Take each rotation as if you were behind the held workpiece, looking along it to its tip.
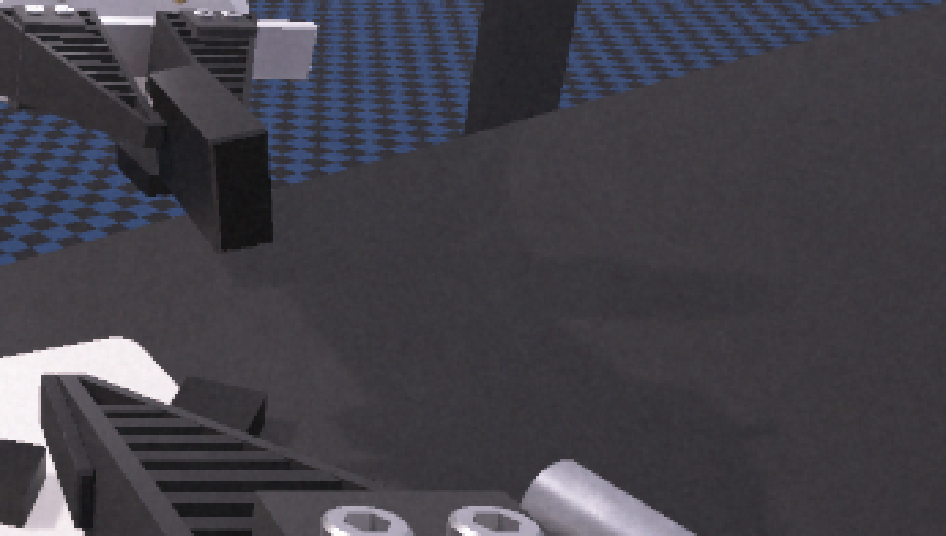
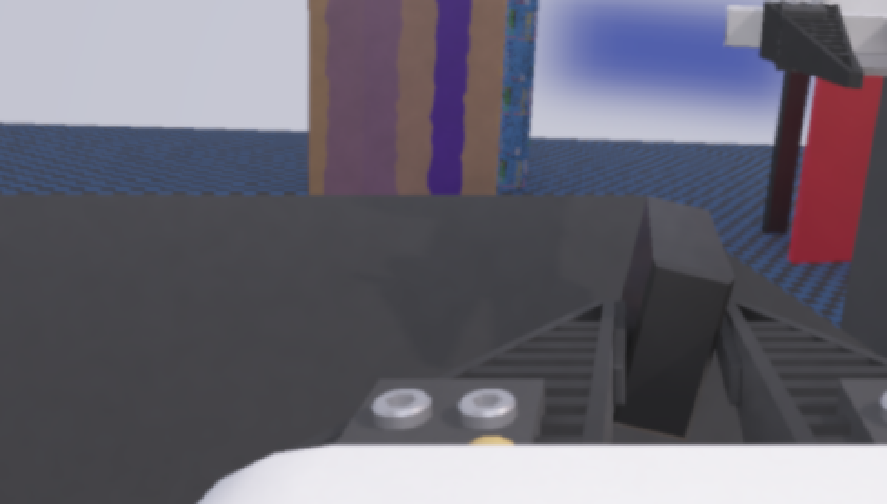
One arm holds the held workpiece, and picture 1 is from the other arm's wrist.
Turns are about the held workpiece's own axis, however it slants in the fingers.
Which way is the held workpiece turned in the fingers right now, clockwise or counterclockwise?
clockwise
